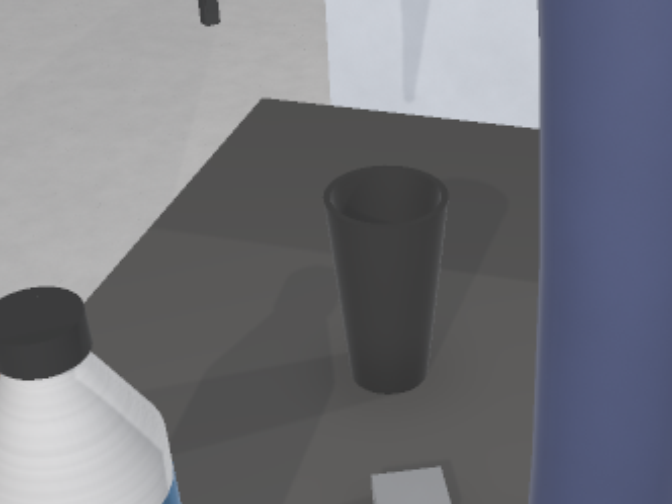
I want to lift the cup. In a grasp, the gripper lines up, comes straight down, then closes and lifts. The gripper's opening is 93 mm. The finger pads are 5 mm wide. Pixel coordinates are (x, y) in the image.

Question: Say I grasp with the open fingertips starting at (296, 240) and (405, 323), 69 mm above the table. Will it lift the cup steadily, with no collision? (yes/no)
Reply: no
